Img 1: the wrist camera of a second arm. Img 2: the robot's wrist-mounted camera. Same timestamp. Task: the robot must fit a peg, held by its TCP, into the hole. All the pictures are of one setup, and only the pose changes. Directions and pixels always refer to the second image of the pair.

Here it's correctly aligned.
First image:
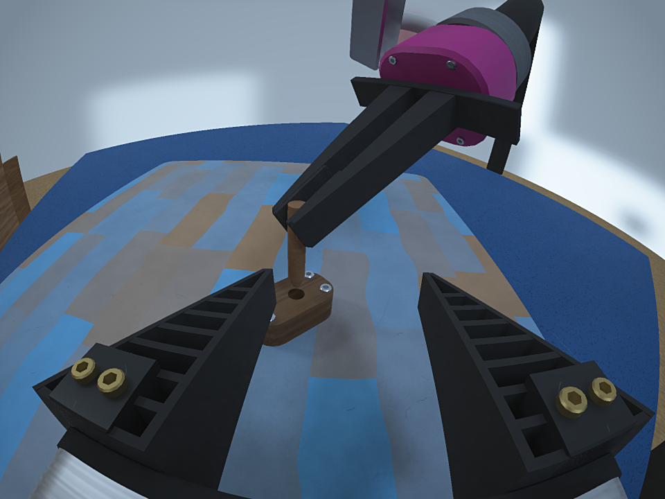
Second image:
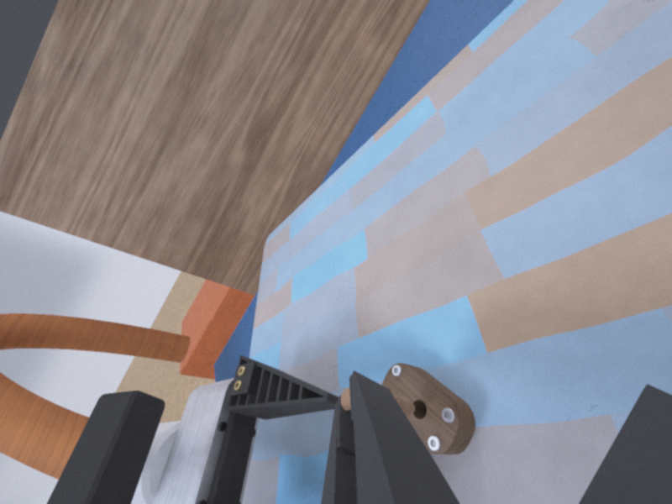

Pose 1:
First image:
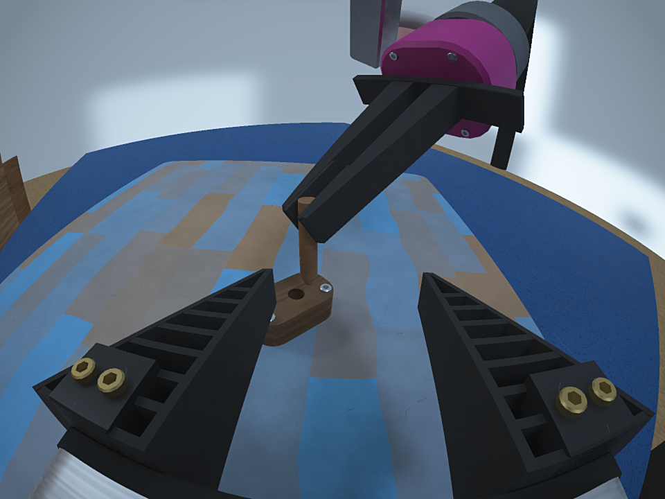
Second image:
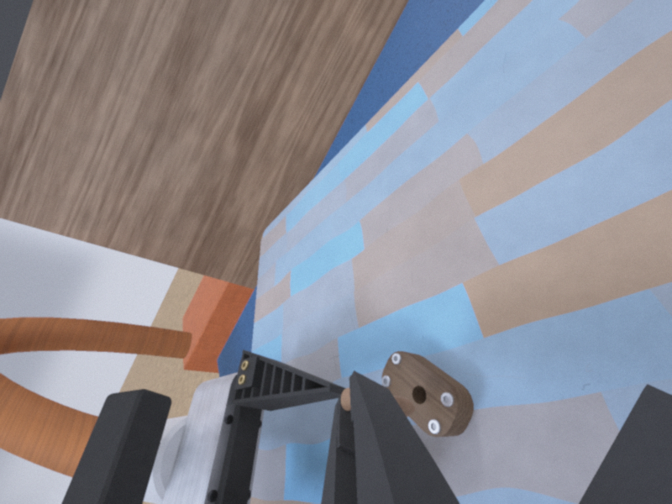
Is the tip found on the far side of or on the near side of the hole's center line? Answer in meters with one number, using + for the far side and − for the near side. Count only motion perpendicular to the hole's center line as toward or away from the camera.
-0.001
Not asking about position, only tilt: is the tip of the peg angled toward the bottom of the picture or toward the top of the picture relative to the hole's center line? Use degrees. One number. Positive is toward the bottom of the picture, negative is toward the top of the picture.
3
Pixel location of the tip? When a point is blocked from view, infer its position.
(411, 408)
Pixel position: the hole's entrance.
(419, 394)
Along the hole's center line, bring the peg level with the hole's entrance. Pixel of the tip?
(421, 408)
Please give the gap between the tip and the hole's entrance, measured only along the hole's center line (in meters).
0.007 m

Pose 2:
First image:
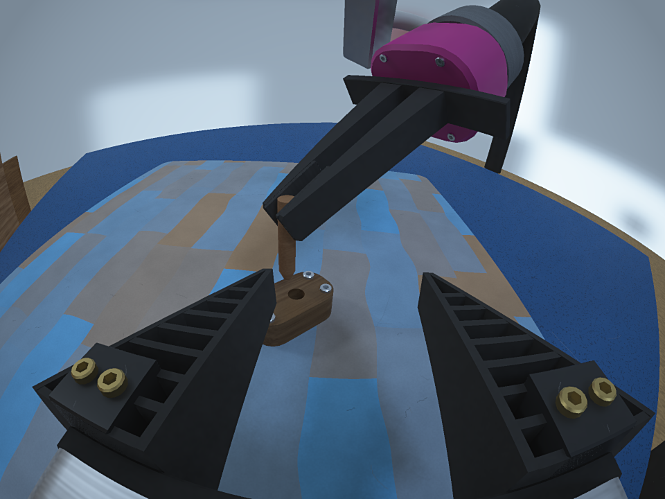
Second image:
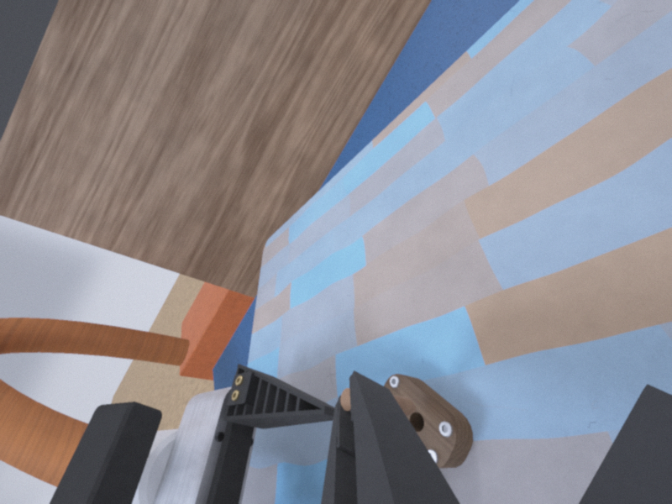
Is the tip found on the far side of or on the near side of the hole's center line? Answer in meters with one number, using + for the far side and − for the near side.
-0.002
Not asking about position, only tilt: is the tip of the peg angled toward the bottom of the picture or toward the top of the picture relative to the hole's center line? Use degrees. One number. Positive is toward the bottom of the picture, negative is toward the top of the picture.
0
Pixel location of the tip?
(412, 407)
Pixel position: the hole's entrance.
(416, 421)
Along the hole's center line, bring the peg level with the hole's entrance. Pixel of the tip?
(421, 408)
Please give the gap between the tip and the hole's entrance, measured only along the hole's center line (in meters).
0.006 m

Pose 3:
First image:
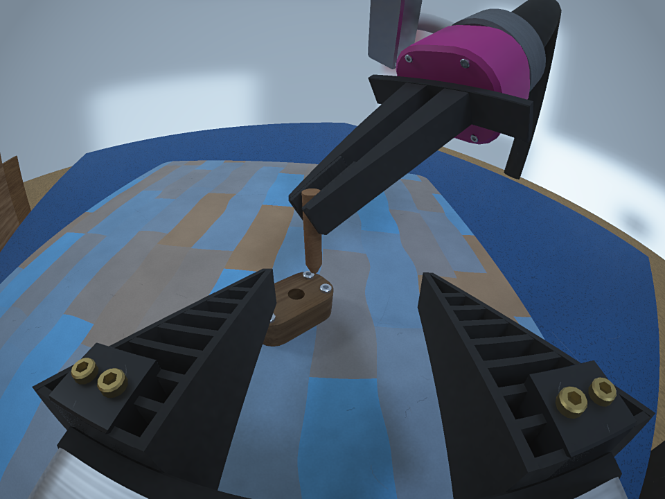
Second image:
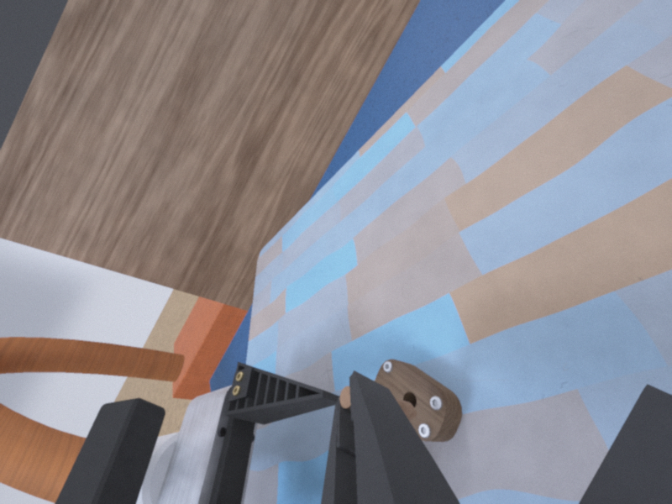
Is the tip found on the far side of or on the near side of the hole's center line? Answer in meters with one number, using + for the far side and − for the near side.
-0.009
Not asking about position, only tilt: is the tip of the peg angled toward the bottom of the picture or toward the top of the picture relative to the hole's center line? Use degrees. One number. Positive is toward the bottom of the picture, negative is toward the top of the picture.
4
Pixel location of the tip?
(413, 413)
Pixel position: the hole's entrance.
(409, 400)
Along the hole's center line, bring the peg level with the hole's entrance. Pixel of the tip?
(425, 414)
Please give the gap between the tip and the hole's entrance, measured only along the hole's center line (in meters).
0.009 m

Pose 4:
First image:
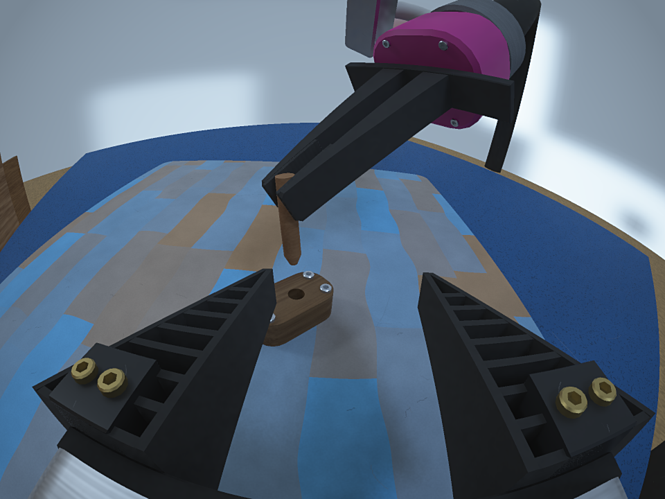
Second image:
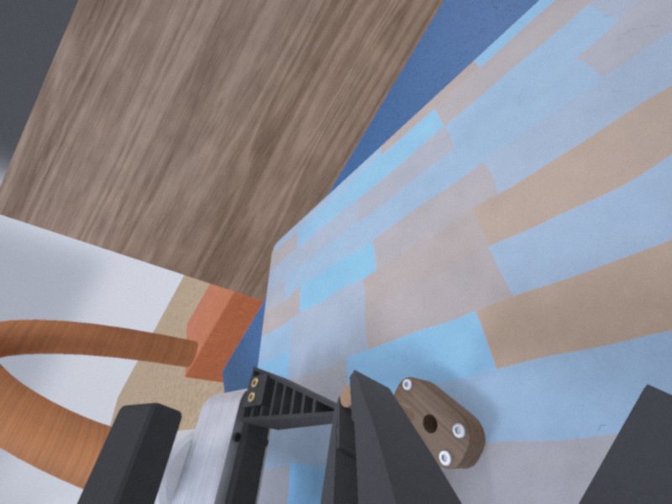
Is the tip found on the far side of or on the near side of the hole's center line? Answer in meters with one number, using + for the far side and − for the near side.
-0.001
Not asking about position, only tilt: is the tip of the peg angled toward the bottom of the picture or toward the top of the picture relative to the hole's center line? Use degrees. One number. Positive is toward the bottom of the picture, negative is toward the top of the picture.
6
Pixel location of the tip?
(411, 416)
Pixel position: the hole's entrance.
(430, 423)
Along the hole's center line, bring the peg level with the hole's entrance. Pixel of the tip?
(432, 419)
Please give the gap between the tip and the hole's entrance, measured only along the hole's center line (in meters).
0.016 m
